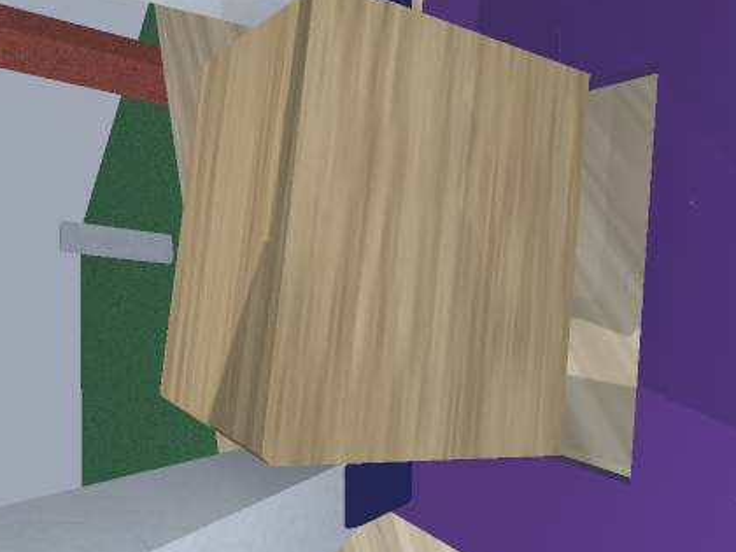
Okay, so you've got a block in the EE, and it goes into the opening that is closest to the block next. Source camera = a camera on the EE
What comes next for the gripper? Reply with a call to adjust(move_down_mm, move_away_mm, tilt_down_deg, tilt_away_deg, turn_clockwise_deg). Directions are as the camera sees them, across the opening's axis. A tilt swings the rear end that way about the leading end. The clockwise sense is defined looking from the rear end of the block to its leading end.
adjust(-0.1, 0.2, 0, 1, 0)
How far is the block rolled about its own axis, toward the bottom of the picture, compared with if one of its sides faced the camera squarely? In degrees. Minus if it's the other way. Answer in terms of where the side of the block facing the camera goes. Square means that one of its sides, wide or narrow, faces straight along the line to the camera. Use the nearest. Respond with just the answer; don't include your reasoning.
-5
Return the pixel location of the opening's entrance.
(524, 265)
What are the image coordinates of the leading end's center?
(481, 259)
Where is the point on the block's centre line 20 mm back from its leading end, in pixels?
(364, 242)
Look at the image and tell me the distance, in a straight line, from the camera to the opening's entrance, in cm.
11.0 cm
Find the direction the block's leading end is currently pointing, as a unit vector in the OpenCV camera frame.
[0.85, 0.13, 0.51]
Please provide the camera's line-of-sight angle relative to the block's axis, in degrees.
50
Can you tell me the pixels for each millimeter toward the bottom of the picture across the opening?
6.6
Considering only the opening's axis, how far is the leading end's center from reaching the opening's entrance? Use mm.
9 mm
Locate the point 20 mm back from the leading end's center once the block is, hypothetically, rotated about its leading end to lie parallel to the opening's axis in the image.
(363, 242)
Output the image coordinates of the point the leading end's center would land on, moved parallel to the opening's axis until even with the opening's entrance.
(525, 266)
